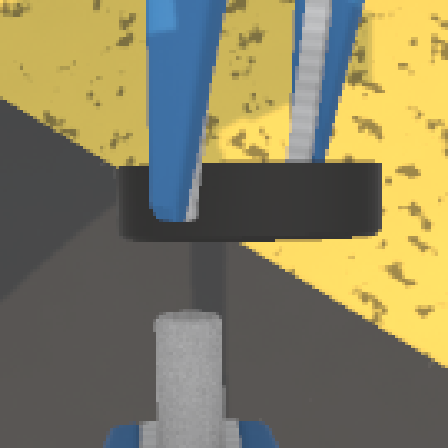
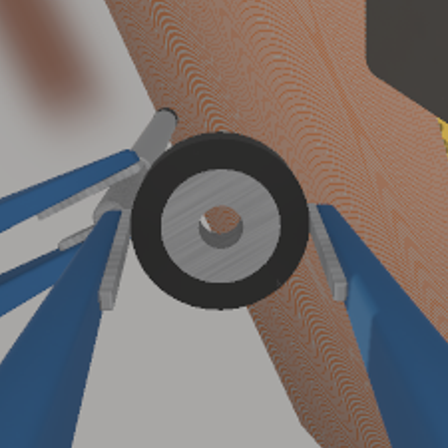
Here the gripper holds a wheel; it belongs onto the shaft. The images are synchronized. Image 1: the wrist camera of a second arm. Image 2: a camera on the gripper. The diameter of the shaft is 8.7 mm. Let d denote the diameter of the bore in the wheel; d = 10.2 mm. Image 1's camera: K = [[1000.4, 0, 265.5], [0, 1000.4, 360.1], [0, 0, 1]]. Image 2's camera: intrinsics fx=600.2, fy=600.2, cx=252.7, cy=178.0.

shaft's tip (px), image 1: [188, 315]
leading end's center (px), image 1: [250, 236]
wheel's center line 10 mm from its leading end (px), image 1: [249, 171]
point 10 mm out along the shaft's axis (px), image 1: [187, 237]
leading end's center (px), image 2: [220, 213]
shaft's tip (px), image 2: [109, 218]
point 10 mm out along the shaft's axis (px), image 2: [101, 232]
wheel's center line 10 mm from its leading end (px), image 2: [220, 226]
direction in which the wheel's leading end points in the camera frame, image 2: [-0.07, -0.23, 0.97]
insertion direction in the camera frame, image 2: [-0.04, -0.26, 0.96]
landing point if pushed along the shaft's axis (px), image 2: [220, 203]
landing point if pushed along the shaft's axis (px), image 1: [250, 287]
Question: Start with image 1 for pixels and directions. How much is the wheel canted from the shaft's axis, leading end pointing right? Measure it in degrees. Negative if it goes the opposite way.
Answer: +1
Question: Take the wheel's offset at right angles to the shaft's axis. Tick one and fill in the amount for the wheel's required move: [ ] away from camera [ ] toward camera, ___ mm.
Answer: Toward camera, 27.2 mm
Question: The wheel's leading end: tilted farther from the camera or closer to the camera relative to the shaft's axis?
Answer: closer
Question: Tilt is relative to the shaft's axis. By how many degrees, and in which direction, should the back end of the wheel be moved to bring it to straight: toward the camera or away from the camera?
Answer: 2°, toward the camera
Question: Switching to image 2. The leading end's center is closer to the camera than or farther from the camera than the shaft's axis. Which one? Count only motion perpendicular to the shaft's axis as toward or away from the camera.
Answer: closer
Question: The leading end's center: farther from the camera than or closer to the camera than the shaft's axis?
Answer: closer
